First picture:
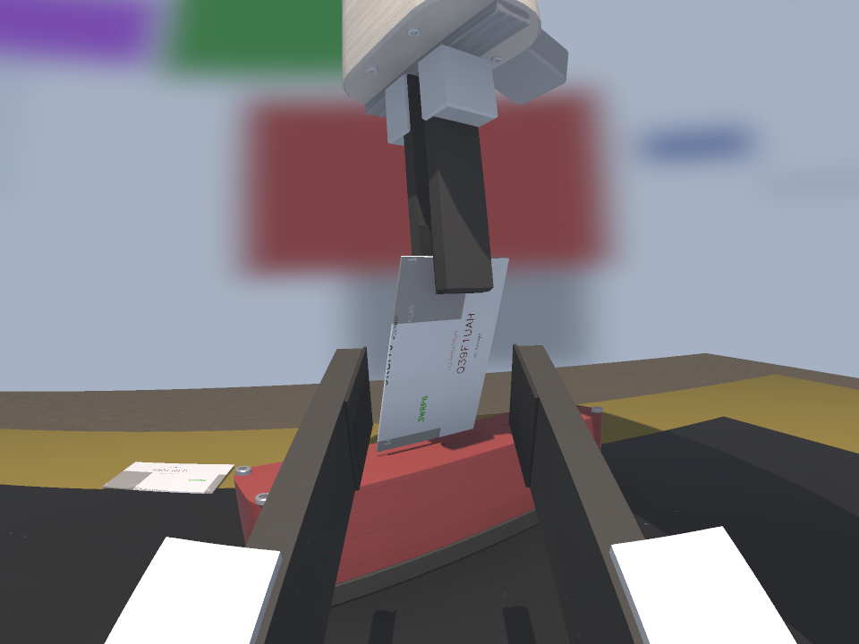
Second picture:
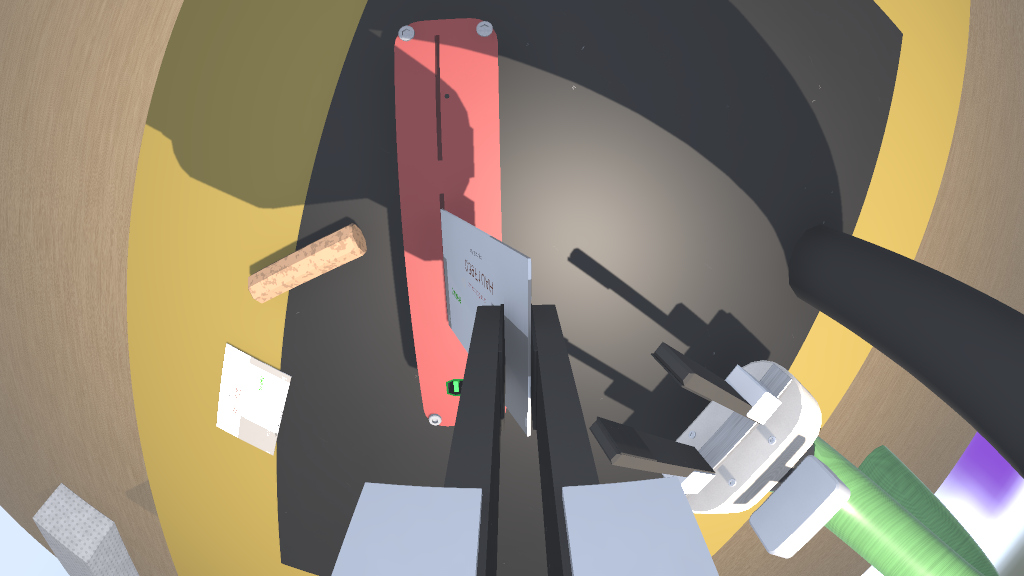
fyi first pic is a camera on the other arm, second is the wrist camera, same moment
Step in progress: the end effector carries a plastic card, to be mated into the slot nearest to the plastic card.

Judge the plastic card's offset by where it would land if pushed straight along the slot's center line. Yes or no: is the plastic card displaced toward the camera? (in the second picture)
No
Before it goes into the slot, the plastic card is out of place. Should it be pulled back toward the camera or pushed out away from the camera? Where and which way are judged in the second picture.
Pulled back
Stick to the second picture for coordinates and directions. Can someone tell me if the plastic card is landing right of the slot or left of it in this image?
It's landing right of it.
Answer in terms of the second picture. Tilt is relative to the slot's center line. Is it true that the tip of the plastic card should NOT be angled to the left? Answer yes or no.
yes
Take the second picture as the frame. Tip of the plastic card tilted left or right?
Left
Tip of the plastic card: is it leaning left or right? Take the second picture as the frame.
Left.
